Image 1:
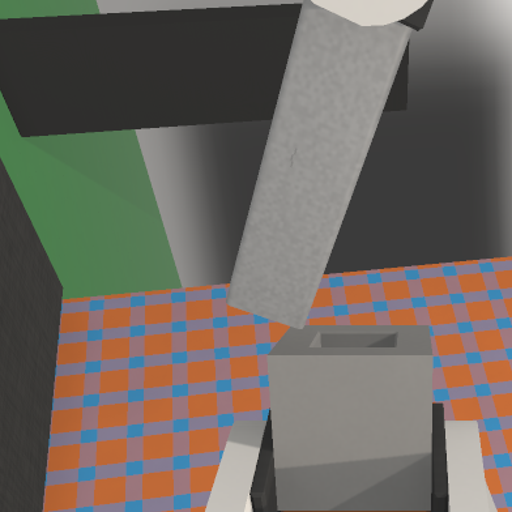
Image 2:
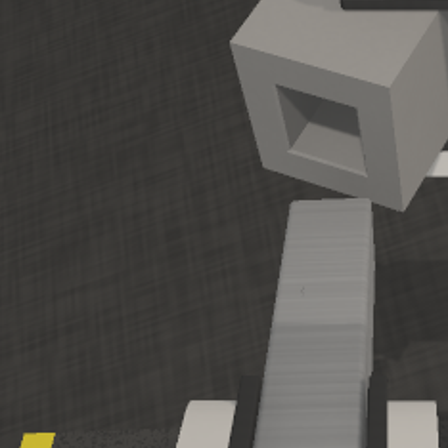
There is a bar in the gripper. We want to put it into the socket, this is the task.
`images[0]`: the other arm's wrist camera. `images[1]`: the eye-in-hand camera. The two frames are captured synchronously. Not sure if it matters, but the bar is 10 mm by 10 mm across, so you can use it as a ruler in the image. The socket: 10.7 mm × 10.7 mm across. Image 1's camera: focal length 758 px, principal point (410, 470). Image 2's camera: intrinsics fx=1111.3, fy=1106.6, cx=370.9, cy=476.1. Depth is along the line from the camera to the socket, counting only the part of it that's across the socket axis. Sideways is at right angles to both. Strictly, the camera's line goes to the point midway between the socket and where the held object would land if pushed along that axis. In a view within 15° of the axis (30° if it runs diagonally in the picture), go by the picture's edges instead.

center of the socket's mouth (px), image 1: (355, 339)
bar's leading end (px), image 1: (271, 293)
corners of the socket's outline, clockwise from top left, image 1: (320, 331), (395, 331), (394, 347), (311, 347)
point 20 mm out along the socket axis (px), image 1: (351, 181)
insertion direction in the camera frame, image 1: [0.00, 0.93, 0.36]
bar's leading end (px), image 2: (333, 235)
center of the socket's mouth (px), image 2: (320, 131)
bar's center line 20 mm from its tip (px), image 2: (325, 323)
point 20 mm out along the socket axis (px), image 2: (238, 253)
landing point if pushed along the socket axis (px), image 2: (356, 198)
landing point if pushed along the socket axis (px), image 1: (274, 344)
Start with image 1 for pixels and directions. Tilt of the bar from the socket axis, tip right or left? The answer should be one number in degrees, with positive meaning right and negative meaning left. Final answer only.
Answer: -18
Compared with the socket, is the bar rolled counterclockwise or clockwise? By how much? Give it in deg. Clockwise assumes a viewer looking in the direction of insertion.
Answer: 3° counterclockwise
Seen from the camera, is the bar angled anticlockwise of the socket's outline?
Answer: Yes
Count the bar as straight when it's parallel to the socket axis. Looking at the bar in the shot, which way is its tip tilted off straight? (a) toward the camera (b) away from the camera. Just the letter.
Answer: b
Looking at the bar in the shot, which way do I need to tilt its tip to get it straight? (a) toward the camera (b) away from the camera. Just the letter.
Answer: a
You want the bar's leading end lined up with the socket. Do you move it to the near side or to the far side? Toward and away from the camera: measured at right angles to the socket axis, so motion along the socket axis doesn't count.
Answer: far side
